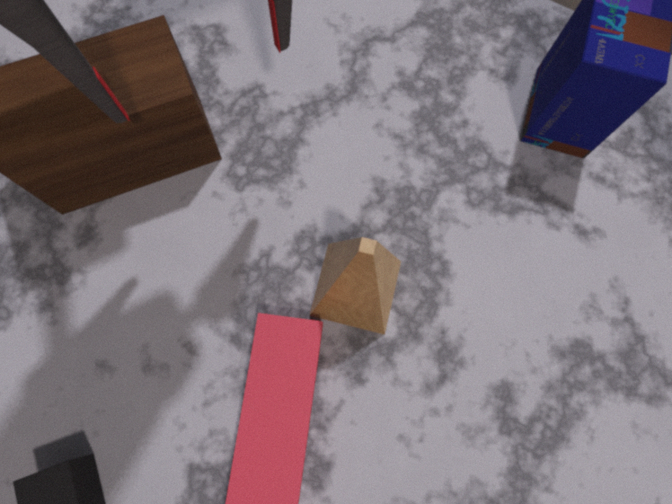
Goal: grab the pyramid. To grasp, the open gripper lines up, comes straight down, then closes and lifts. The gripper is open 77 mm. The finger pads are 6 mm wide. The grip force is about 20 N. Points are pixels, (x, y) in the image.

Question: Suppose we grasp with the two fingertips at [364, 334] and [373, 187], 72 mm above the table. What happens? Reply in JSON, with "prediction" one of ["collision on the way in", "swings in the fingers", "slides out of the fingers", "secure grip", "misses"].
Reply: {"prediction": "secure grip"}
